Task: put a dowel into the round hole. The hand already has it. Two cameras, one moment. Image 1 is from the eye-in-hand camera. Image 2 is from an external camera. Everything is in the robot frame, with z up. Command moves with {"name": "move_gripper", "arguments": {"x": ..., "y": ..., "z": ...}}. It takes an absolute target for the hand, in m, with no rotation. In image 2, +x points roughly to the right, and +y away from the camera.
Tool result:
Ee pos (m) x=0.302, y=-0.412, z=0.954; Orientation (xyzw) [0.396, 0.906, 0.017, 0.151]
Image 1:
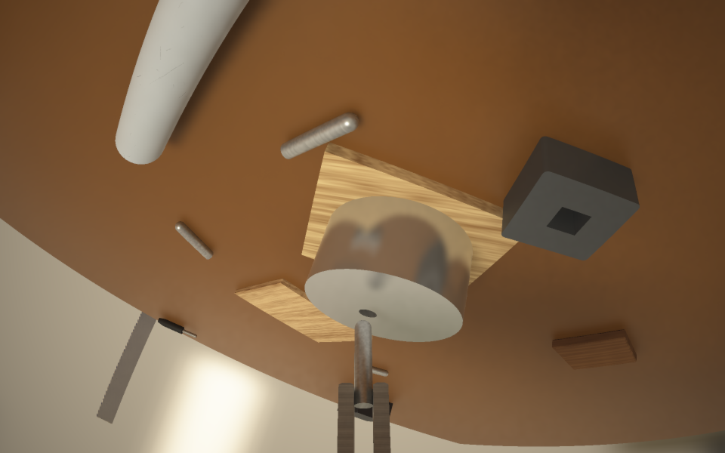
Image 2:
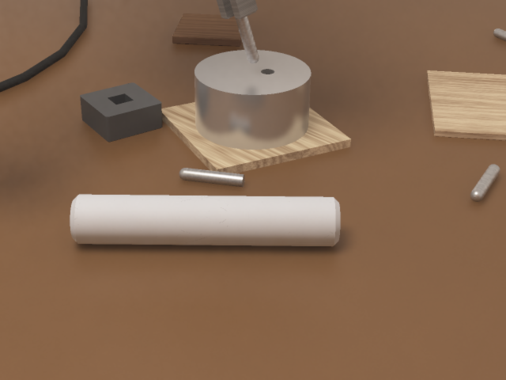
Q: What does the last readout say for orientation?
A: [0.396, 0.906, 0.017, 0.151]
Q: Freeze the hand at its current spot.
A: {"name": "move_gripper", "arguments": {"x": 0.302, "y": -0.412, "z": 0.954}}
